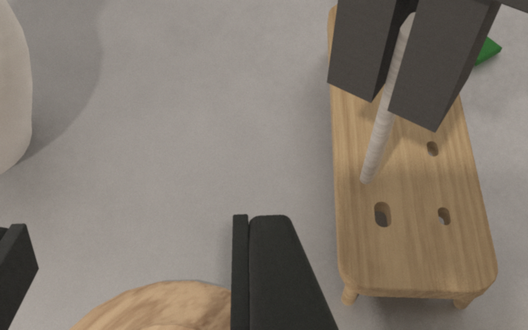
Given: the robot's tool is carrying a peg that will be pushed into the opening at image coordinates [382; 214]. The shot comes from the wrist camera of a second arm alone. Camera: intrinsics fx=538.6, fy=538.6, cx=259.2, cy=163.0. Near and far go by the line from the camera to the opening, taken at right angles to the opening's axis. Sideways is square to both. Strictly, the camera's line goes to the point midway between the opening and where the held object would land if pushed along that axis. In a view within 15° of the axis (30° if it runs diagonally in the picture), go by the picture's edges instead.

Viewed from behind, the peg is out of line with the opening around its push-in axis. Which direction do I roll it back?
Counterclockwise
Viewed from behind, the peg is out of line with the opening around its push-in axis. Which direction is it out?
Clockwise
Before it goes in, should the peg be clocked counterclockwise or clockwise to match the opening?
counterclockwise
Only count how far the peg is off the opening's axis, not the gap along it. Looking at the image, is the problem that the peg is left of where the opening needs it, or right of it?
It's left of it.
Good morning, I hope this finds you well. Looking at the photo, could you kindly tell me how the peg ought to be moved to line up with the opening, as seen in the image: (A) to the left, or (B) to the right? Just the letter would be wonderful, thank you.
B
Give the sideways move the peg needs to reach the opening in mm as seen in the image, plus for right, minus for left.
+8.6 mm
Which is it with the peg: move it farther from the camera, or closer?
Move it closer to the camera, 10.3 mm.
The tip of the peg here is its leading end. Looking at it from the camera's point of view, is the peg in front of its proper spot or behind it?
behind
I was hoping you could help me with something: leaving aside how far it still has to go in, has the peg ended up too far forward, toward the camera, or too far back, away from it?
back
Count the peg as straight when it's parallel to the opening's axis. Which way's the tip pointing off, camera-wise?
Away from the camera.
